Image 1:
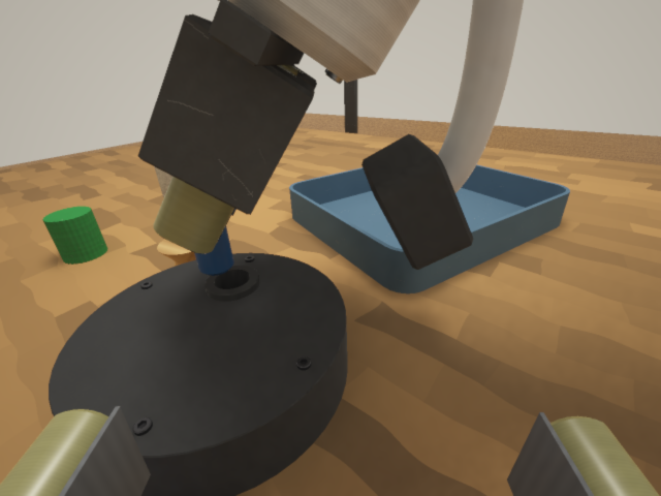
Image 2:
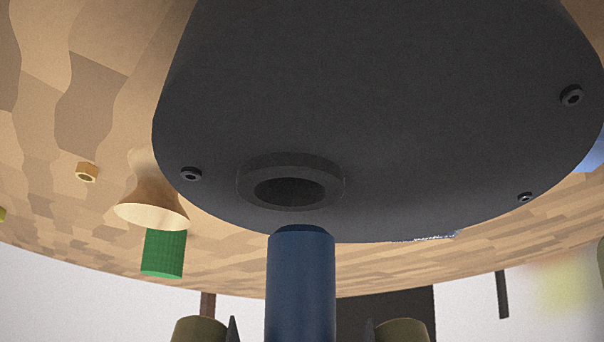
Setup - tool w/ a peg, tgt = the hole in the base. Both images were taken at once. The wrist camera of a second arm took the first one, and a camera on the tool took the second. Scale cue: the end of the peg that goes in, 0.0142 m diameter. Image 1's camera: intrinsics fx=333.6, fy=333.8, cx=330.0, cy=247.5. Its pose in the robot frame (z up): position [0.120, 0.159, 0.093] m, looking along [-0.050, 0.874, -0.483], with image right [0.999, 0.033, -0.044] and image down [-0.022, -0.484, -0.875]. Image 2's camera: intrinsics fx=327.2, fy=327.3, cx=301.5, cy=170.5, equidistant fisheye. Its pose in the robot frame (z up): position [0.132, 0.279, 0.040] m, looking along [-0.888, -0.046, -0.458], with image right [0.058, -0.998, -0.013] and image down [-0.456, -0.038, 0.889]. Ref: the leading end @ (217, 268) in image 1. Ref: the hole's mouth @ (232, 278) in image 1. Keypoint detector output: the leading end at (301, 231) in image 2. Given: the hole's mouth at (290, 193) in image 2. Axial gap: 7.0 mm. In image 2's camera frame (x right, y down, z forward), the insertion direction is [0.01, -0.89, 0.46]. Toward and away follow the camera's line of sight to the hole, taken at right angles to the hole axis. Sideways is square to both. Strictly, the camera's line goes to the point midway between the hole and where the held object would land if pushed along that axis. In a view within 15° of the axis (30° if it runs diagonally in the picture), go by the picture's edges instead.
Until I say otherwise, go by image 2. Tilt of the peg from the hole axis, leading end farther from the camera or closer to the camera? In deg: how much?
0°

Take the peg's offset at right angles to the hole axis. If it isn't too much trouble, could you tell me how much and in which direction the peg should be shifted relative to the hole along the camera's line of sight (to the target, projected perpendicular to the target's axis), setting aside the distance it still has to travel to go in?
4.2 mm toward the camera

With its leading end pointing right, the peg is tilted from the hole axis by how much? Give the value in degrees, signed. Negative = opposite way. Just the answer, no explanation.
0
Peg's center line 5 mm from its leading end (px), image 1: (215, 258)
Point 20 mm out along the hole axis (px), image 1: (223, 238)
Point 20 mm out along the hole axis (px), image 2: (287, 289)
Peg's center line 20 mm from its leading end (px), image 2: (300, 325)
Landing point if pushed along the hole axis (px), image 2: (301, 201)
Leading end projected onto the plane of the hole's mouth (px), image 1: (221, 282)

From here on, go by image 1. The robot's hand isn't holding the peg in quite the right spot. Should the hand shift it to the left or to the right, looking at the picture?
It should shift it to the right.

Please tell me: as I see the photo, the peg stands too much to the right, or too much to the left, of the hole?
Too much to the left
